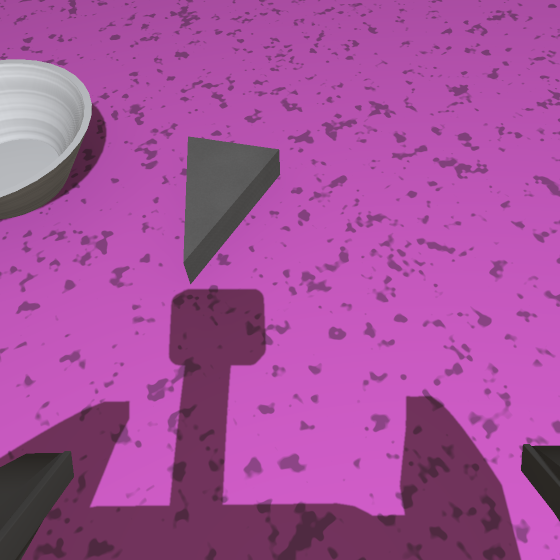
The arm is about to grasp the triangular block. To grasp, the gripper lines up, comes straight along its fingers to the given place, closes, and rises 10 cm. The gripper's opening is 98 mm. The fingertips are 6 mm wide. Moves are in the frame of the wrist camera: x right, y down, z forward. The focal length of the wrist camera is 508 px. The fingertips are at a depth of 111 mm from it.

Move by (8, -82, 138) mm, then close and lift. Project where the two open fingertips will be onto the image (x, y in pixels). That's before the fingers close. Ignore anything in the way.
(203, 195) and (402, 190)

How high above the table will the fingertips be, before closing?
5 mm

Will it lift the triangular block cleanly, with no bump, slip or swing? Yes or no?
No

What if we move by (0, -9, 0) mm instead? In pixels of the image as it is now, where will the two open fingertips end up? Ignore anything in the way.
(73, 421) and (521, 414)
